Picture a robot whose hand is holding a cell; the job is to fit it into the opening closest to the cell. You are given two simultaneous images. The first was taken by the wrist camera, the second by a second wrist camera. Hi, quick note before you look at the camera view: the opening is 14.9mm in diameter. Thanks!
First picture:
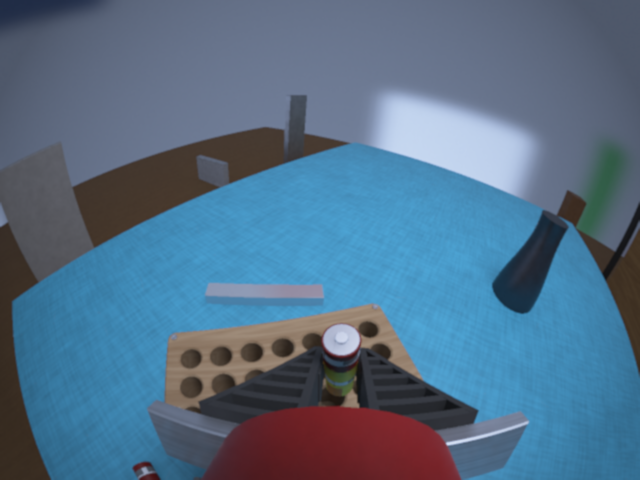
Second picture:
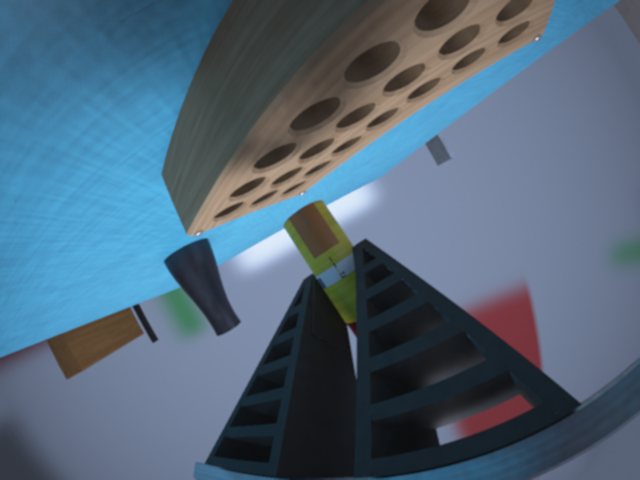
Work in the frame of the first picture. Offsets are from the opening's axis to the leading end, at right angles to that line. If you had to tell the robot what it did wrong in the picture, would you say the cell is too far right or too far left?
I'd say it's too far right.
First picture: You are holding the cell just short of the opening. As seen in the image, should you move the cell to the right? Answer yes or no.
No
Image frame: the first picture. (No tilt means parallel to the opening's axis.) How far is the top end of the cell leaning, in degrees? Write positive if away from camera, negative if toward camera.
-6.6°
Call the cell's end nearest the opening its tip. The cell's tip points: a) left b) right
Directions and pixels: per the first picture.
b
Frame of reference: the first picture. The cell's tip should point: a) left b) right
a
